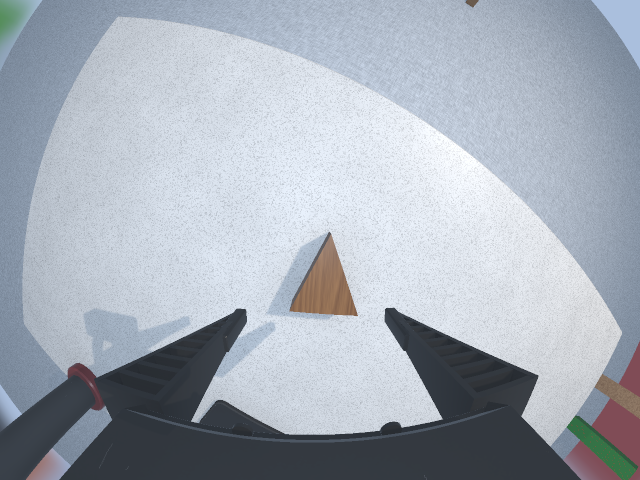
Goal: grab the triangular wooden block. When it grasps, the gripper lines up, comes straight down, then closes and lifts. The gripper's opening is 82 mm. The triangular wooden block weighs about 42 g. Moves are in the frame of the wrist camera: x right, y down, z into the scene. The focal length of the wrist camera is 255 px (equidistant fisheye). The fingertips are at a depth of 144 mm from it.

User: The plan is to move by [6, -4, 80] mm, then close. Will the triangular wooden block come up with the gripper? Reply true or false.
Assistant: true
